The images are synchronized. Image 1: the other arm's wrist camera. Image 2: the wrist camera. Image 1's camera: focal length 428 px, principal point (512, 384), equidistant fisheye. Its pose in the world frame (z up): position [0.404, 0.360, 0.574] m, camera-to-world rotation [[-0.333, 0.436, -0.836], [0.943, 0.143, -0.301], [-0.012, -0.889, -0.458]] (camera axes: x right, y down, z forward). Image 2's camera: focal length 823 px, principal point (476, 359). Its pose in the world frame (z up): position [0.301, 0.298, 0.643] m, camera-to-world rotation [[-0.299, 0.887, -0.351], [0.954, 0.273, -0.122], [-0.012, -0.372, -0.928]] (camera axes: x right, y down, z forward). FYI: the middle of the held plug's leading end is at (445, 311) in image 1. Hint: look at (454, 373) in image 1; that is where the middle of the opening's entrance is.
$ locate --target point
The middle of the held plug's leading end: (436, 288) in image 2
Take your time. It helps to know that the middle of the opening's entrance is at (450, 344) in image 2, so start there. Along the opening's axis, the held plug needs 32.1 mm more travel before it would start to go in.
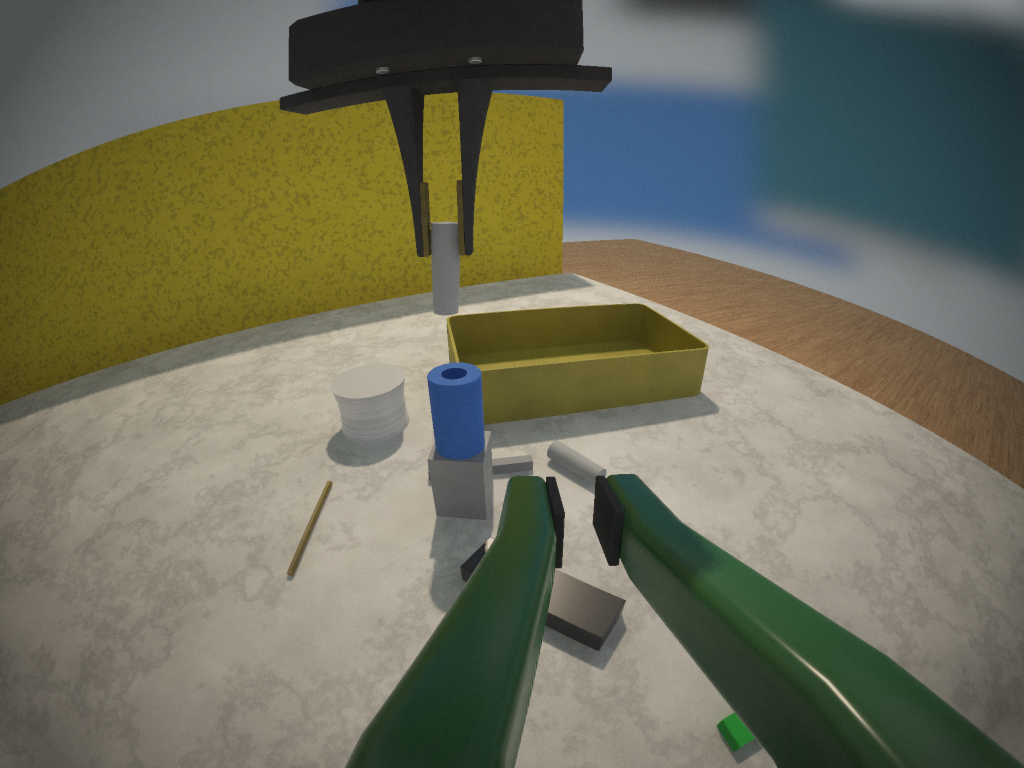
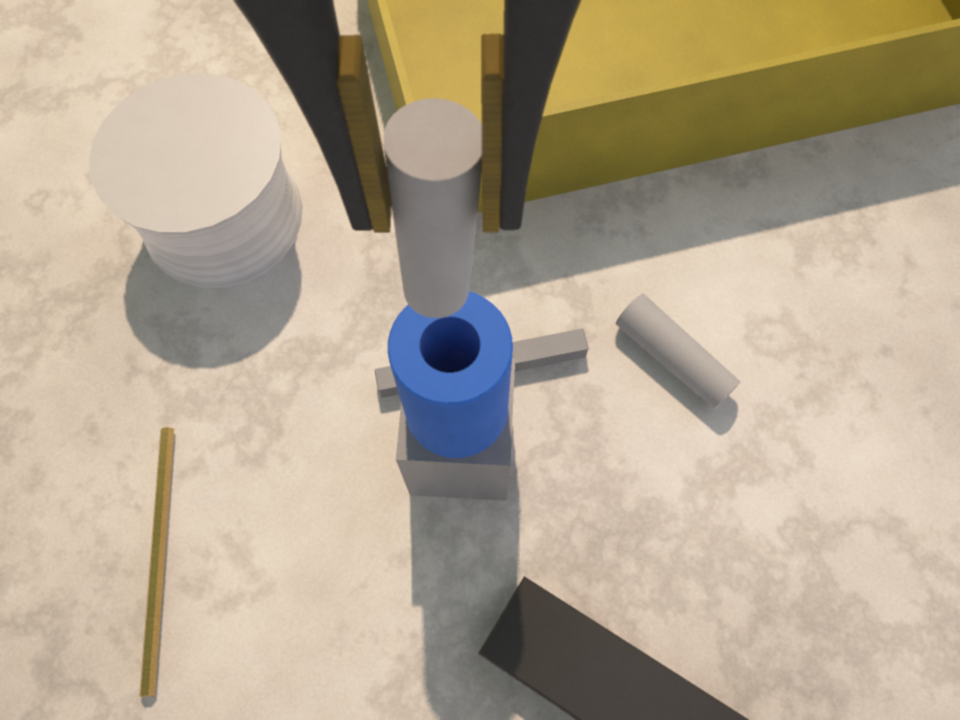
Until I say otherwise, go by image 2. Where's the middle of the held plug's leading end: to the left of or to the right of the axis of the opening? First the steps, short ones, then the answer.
Bottom at (436, 288), opening at (450, 344)
Gap along the axis ≈ 32.1 mm
Pushed straight in, it lands at (444, 358)
Its miss has a component of 6.7 px to the left
Scale that way ≈ 4.8 px/mm
Offset = 6.7 / 4.8 = 1.4 mm
=> left
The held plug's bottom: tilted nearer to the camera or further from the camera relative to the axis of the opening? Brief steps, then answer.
If it were straight, the held plug would be seen about 27° from end-on
It's seen about 29° from end-on
Its top leans 29 - 27 = 2° further from the camera, so its bottom points nearer to the camera
=> nearer
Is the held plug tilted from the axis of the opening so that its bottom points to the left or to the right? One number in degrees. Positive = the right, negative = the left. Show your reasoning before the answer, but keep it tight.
Bottom at (436, 288)
30 mm back along its center line: (434, 184)
If it were straight, that would be at (423, 190)
The difference has a component of 11.7 px to the right
At about 7.26 px/mm, that's 11.7 / 7.26 = 1.6 mm
Its top leans asin(1.6 / 30) = 3° that way, so its bottom points to the left
=> -3
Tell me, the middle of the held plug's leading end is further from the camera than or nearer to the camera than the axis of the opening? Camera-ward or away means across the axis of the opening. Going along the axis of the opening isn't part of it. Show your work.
Image 2: bottom at (436, 288), opening at (450, 344)
Image 1: bottom at (445, 311), opening at (454, 373)
Let g be the gap along the axis, d the offset away from image 2's camera, and s the offset to the right in image 2
s ≈ -1.4 mm
In image 2 it looks 9.7 mm out along the axis: 0.39 g + 0.92 d + 0.01 s = 9.7
In image 1 it looks 27.7 mm out along the axis: 0.9 g + 0.43 d - 0.03 s = 27.7
Solving: g = 32.2 mm, d = -3.1 mm
=> nearer
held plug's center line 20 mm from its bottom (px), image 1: (445, 267)
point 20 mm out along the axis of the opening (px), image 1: (451, 334)
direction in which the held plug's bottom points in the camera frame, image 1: [-0.04, 0.90, 0.43]
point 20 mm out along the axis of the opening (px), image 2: (445, 302)
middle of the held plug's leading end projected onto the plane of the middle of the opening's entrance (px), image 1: (450, 376)
